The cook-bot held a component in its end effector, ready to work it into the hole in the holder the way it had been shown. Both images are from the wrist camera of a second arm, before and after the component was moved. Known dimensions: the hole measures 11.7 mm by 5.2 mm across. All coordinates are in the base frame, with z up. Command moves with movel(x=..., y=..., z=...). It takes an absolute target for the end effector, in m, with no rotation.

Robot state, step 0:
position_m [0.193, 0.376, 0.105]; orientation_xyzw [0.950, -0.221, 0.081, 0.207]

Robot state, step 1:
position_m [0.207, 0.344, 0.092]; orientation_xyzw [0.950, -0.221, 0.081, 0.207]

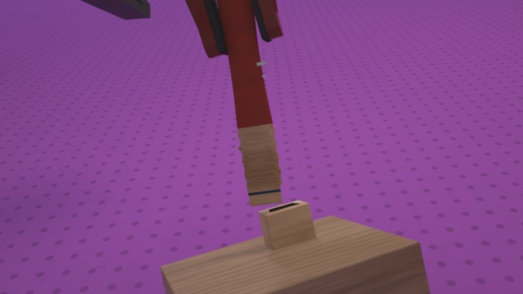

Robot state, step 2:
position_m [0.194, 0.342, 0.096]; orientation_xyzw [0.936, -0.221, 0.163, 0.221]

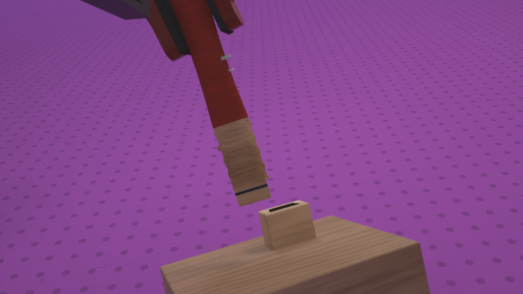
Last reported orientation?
[0.936, -0.221, 0.163, 0.221]
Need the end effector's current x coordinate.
0.194
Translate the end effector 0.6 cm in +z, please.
movel(x=0.194, y=0.342, z=0.102)
